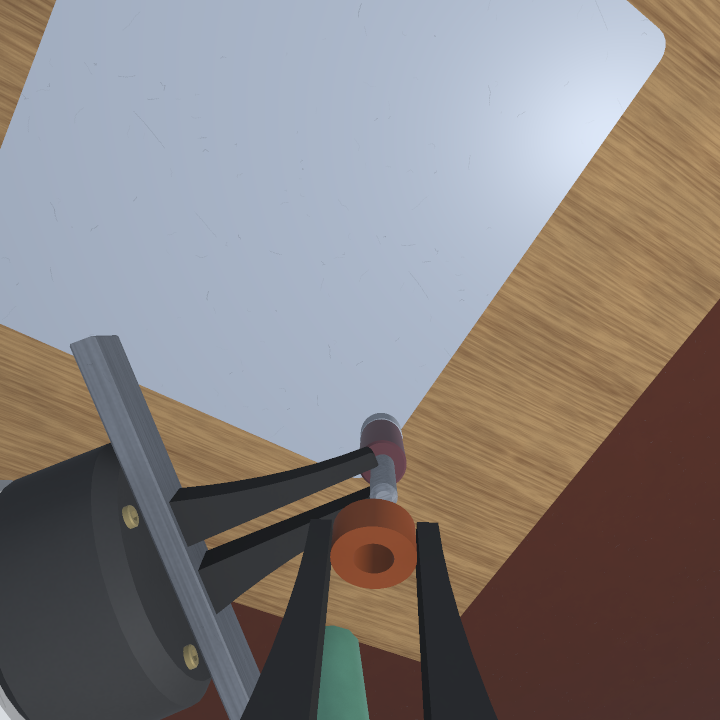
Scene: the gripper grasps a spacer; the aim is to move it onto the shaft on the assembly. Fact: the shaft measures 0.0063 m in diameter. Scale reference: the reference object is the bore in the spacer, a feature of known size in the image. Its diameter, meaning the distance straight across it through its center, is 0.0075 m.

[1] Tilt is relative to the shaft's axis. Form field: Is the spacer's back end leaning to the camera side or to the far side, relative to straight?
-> The back end leans 23° to the far side.
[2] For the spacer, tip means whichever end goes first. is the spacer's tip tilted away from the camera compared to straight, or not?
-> no
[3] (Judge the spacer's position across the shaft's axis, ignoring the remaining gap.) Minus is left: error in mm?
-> -2.1 mm
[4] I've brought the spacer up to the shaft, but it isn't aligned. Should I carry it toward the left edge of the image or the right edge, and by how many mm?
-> The right edge, 2.1 mm
